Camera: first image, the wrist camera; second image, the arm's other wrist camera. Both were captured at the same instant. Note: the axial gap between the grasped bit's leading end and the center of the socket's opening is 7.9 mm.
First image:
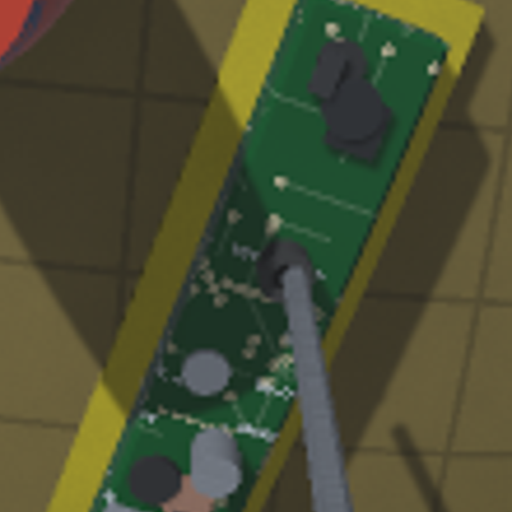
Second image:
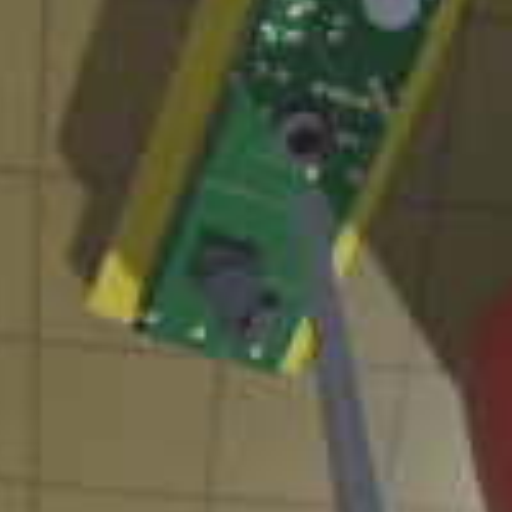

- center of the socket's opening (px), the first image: [286, 278]
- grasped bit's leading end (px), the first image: [295, 277]
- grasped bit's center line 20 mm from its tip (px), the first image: [308, 358]
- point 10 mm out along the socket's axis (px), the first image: [293, 309]
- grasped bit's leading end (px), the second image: [304, 198]
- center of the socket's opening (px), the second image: [303, 141]
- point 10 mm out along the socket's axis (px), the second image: [309, 179]
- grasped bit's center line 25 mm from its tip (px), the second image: [324, 310]
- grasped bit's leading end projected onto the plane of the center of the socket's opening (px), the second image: [300, 167]
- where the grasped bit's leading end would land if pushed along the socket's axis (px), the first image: [289, 254]
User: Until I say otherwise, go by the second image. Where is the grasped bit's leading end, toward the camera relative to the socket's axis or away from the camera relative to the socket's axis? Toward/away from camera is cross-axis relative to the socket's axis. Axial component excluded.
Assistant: away
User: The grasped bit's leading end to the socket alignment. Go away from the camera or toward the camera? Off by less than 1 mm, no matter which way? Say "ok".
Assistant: toward
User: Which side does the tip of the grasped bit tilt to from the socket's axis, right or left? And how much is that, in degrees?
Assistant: 1° left
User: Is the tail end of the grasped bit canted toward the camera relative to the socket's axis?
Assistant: yes
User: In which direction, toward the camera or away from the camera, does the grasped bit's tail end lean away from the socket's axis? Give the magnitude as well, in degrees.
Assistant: 2° toward
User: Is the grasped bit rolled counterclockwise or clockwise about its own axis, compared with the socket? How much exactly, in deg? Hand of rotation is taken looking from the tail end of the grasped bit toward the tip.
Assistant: Hard to tell from this view: somewhere between 18° clockwise and 29° counterclockwise. A closer look or another angle would help.
